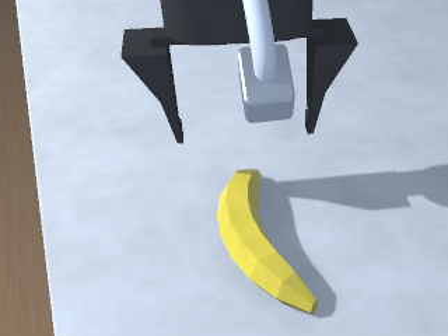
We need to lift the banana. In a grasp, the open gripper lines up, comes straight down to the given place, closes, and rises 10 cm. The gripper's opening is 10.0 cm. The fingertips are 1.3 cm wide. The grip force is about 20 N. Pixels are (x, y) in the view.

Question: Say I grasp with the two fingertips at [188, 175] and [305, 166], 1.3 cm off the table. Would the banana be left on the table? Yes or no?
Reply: Yes
